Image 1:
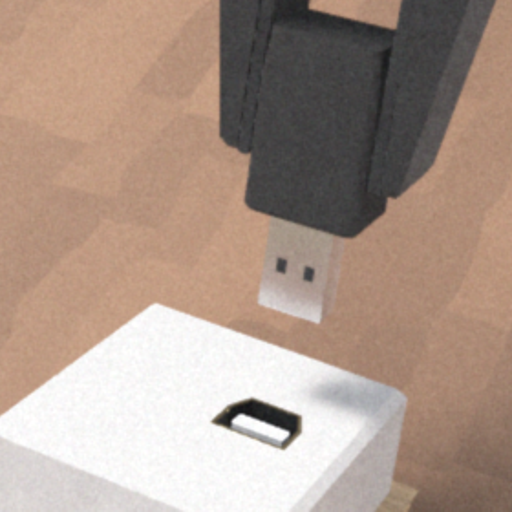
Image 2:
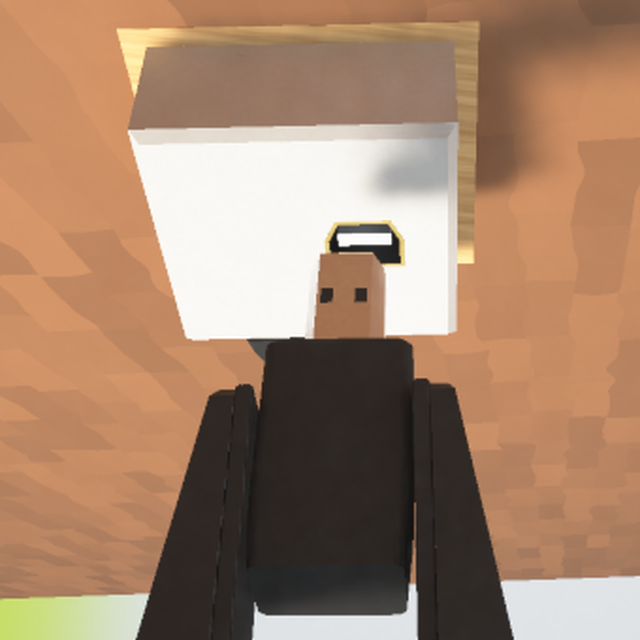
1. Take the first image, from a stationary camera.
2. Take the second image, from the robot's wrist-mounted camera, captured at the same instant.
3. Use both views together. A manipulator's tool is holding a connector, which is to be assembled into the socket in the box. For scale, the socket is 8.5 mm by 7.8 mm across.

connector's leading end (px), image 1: [300, 304]
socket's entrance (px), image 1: [261, 421]
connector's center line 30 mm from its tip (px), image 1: [336, 66]
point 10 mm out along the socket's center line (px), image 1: [274, 343]
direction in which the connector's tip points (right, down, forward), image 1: [-0.12, 0.96, 0.24]
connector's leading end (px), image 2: [348, 272]
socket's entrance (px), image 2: [364, 244]
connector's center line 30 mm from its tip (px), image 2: [332, 540]
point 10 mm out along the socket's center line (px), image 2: [362, 313]
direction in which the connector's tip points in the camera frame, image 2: [0.00, -0.70, 0.72]
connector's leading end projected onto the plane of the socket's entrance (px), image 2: [351, 193]
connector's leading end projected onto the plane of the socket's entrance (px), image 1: [286, 387]
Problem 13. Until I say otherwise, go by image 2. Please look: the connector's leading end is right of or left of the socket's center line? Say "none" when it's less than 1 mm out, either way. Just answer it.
left
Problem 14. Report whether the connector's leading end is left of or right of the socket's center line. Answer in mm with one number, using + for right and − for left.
-2
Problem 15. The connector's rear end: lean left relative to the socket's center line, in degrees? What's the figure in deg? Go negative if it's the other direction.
1
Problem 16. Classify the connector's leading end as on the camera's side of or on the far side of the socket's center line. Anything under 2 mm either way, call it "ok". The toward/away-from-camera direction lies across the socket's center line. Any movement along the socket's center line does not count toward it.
camera's side
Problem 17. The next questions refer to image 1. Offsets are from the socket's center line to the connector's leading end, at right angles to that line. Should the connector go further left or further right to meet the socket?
left
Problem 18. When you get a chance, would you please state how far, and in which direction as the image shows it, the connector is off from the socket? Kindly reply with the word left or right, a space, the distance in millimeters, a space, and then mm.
right 2 mm
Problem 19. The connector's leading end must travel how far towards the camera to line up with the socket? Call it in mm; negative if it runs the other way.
9
